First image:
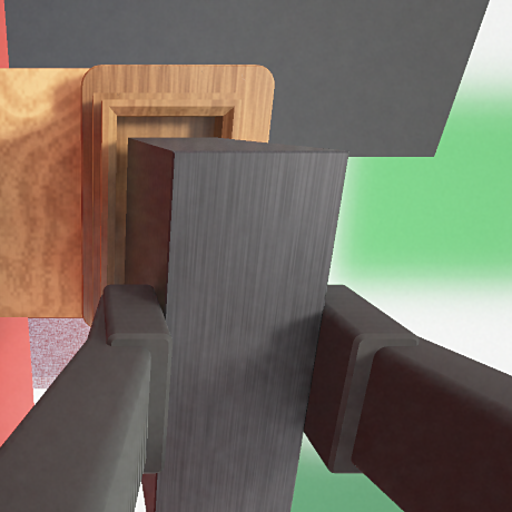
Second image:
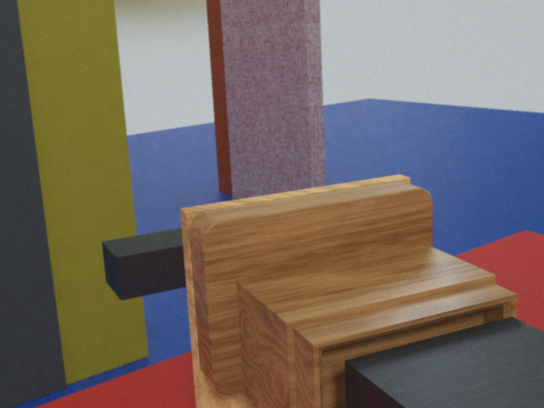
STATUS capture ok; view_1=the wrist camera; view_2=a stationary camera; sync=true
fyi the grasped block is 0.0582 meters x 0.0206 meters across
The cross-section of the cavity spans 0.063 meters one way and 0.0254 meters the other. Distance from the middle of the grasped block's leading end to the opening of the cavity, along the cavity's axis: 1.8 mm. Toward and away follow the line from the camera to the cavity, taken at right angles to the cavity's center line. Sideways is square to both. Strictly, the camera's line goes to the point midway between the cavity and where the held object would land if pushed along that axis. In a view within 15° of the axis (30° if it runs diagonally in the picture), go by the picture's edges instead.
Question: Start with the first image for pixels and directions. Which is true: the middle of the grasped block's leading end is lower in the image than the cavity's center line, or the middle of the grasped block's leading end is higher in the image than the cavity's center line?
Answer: Lower
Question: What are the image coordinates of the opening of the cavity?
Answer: (164, 248)
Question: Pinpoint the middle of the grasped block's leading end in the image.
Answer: (165, 258)
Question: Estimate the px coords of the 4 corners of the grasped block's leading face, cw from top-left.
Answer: (127, 137), (215, 137), (197, 363), (122, 363)
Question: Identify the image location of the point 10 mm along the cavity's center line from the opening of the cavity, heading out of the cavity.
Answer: (170, 256)
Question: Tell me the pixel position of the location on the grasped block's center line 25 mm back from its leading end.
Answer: (181, 286)
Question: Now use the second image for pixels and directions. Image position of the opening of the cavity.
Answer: (421, 369)
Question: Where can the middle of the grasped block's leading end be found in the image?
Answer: (432, 369)
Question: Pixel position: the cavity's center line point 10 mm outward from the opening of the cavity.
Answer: (442, 384)
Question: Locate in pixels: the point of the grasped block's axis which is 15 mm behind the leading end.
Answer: (465, 391)
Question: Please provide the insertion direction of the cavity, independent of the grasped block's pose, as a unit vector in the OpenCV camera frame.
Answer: [-0.41, -0.21, 0.89]
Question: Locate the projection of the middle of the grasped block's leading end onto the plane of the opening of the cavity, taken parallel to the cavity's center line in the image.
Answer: (428, 367)
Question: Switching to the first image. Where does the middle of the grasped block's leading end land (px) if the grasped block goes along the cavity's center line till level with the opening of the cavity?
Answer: (164, 257)
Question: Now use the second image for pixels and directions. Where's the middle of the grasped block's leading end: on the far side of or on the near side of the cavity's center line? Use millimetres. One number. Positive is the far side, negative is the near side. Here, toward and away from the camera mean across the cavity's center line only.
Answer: 1.8
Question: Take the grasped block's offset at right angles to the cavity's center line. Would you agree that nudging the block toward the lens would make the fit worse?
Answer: No
